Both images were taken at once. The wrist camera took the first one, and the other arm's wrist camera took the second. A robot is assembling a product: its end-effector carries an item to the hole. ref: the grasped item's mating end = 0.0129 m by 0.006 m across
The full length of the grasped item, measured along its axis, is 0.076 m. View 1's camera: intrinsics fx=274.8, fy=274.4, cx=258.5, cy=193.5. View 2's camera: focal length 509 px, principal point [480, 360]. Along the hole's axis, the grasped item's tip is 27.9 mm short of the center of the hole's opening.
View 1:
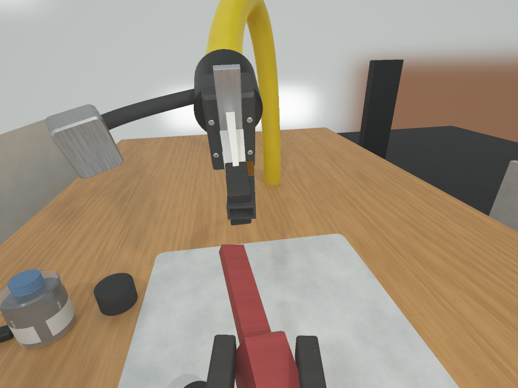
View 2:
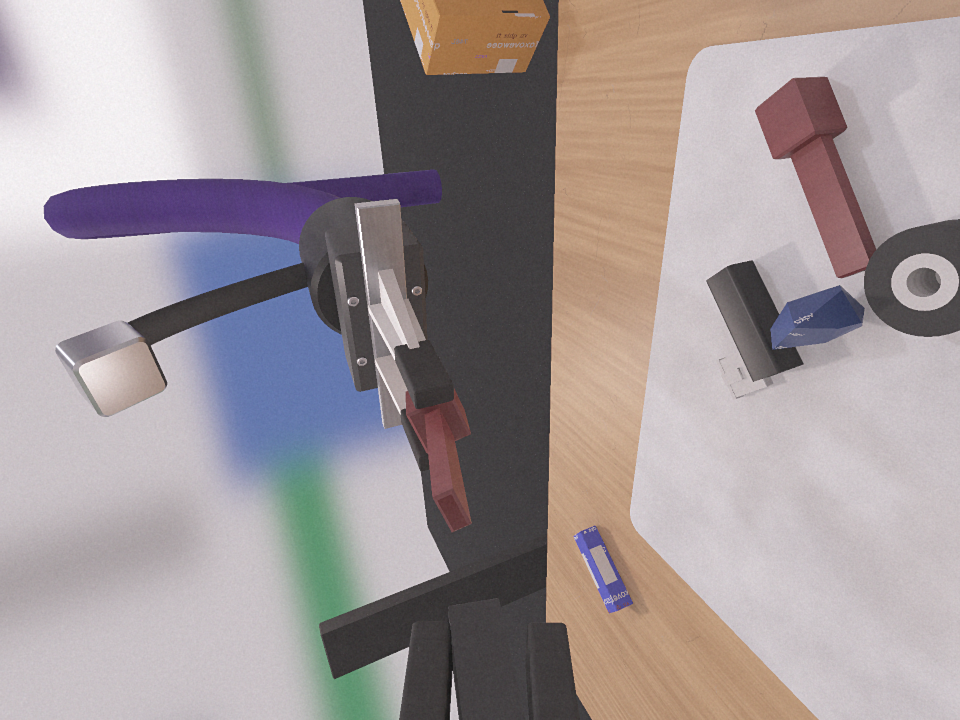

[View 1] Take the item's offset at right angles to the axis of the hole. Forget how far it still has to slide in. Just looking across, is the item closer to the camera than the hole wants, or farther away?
closer
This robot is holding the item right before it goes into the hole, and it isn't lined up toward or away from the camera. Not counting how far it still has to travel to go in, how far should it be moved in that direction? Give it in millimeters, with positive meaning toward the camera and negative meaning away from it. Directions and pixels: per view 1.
-0.7 mm
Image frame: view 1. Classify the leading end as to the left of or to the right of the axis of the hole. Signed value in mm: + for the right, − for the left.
-5.7
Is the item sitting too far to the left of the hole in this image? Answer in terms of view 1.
Yes
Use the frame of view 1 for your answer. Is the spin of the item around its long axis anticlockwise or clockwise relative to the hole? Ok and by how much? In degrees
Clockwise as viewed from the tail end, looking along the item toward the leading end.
Clockwise, 21°
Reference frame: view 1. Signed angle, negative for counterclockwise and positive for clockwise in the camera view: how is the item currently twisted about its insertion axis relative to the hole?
21°
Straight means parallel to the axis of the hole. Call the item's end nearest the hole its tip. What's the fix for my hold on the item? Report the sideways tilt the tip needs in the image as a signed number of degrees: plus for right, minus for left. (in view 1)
14°
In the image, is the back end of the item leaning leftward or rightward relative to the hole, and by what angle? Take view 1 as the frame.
Rightward, 14°
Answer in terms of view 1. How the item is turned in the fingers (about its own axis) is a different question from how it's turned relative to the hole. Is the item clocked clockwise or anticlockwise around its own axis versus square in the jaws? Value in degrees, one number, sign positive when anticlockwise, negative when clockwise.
-22
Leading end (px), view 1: [231, 247]
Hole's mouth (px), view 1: [241, 213]
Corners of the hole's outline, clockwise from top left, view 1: [229, 209], [252, 208], [253, 217], [230, 218]
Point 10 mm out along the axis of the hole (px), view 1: [241, 224]
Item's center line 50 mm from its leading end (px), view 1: [255, 337]
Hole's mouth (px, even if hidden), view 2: [473, 623]
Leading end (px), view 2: [452, 512]
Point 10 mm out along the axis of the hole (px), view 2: [466, 584]
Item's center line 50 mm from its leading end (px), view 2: [439, 428]
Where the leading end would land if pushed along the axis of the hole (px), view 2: [468, 610]
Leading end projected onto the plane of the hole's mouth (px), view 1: [232, 212]
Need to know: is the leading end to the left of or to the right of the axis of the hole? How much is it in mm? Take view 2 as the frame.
Left, 0.7 mm
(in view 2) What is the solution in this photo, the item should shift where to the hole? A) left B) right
B
